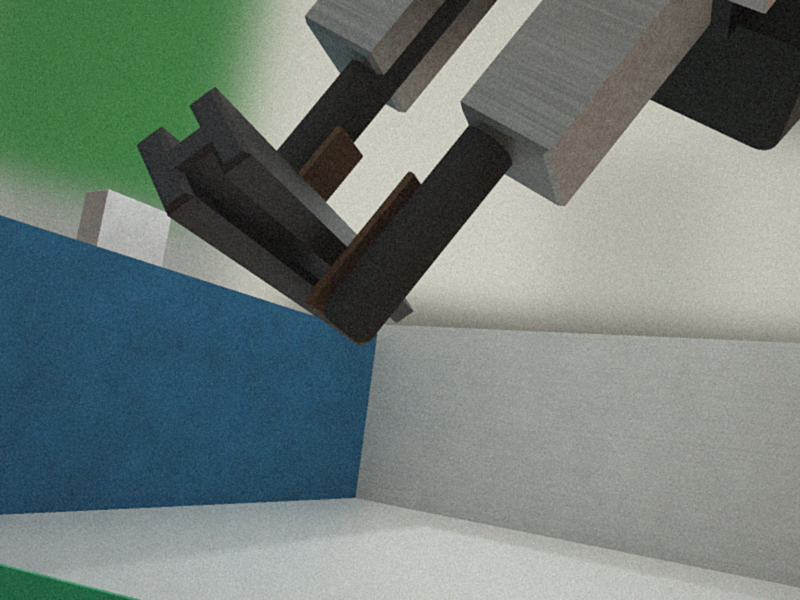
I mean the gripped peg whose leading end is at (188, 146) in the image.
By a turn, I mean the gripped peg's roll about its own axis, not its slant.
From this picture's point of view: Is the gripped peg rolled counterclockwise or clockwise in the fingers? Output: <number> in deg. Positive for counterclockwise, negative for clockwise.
-19
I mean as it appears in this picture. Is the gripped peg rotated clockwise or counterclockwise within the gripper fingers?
Clockwise
